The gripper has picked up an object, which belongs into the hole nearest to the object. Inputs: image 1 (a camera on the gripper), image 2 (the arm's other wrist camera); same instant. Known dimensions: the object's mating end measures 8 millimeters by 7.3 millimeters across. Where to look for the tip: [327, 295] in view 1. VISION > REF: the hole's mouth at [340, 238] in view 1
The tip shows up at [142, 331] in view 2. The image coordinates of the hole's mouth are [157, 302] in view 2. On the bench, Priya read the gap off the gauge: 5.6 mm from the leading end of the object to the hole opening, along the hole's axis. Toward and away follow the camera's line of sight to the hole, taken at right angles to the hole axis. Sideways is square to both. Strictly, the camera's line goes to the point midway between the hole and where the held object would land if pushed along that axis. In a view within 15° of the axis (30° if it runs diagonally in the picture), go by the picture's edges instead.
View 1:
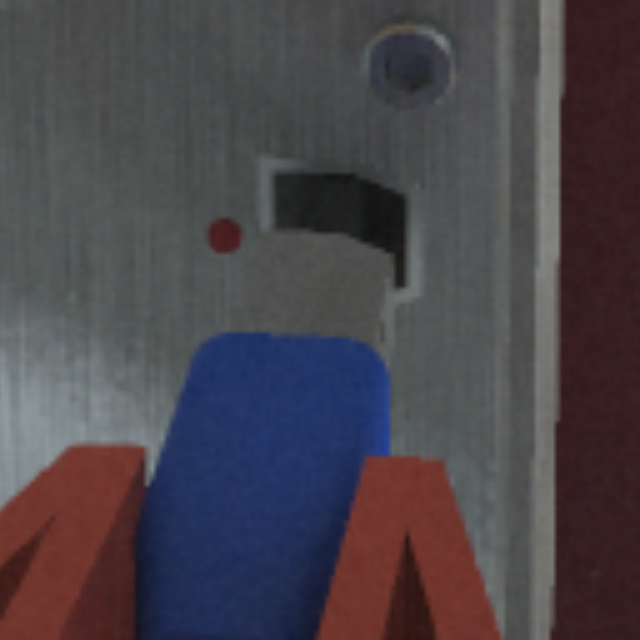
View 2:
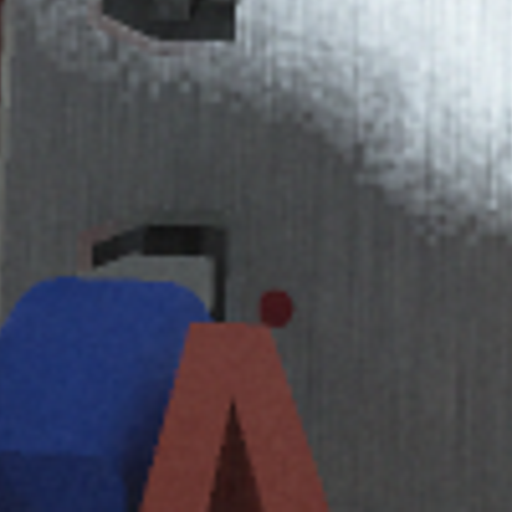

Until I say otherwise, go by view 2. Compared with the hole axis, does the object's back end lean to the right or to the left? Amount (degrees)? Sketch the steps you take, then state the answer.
Tip at [142, 331]
20 mm back along its center line: [84, 463]
If it were straight, that would be at [81, 463]
The difference has a component of 2.5 px to the right
At about 22.14 px/mm, that's 2.5 / 22.14 = 0.1 mm
Its back end leans asin(0.1 / 20) = 0° that way
Answer: 0 degrees
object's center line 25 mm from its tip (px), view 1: [244, 619]
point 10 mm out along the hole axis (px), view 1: [314, 343]
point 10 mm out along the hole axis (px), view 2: [131, 357]
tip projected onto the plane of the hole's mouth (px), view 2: [156, 302]
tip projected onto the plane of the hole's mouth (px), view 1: [341, 238]
